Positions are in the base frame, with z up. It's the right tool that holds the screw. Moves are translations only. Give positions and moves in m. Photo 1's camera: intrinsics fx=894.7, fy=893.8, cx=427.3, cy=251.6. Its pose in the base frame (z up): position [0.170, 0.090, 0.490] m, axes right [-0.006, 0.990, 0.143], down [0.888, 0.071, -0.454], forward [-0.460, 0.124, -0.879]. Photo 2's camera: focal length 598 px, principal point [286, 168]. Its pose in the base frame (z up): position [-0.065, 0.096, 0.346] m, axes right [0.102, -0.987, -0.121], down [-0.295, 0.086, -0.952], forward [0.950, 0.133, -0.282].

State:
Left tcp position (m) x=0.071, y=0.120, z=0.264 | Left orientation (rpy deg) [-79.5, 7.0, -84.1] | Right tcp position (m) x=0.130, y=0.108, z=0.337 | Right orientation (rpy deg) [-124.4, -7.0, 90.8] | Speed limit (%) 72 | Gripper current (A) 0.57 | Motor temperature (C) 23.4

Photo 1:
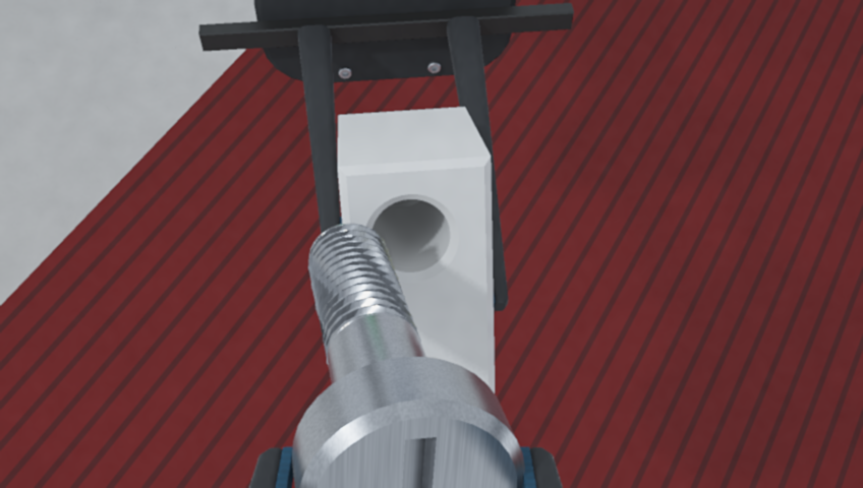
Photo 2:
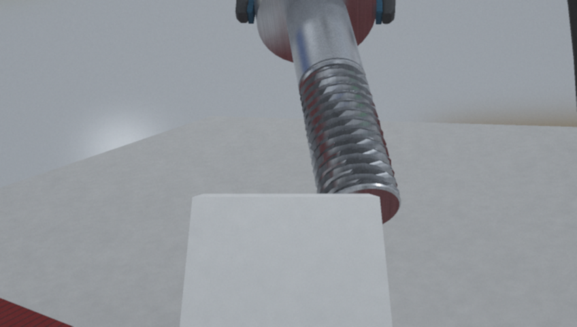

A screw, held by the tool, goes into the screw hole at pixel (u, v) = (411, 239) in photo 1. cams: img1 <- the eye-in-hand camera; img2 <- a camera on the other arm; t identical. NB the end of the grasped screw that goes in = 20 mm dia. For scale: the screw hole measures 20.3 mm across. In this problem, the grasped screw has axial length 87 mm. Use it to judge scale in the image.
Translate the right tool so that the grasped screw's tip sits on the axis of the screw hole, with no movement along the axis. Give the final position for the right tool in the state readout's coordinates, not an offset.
x=0.128, y=0.124, z=0.340
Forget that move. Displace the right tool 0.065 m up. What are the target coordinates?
x=0.130, y=0.108, z=0.402
